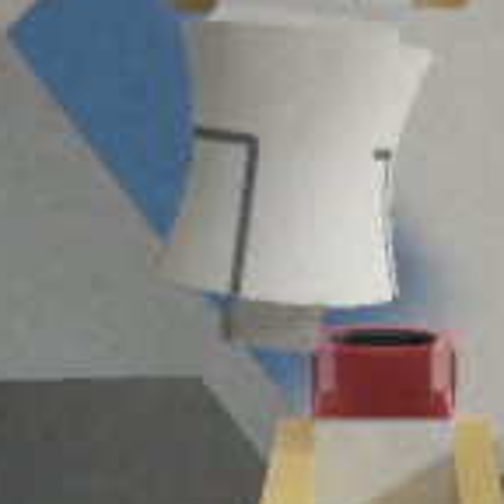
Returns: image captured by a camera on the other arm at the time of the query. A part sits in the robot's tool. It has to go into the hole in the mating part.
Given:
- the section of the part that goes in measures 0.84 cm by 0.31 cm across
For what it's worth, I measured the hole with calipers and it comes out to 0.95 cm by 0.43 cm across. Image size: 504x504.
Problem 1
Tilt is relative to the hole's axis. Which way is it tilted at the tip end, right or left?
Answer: left
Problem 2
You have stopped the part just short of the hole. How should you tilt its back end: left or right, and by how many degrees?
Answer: Left, 8.1°
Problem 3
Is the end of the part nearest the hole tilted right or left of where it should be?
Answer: left
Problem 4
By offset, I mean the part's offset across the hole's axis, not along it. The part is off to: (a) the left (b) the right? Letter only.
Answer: a
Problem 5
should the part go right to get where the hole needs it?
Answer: yes
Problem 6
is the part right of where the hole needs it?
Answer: no
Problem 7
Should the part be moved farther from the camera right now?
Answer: Yes
